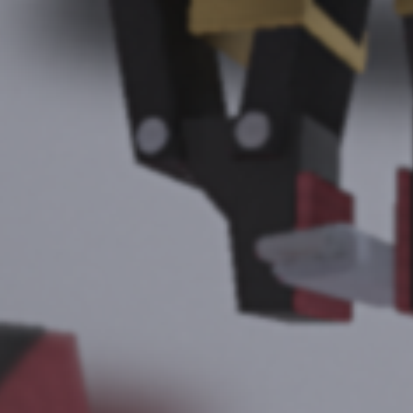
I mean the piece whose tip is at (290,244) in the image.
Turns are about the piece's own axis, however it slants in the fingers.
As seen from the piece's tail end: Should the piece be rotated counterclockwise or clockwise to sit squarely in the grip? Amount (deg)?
counterclockwise, 7.3 degrees
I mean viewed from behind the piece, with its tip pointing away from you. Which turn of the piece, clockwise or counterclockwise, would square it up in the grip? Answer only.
counterclockwise
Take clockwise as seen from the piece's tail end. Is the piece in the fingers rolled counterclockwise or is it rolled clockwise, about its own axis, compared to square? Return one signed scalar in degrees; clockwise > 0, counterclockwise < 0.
7.3
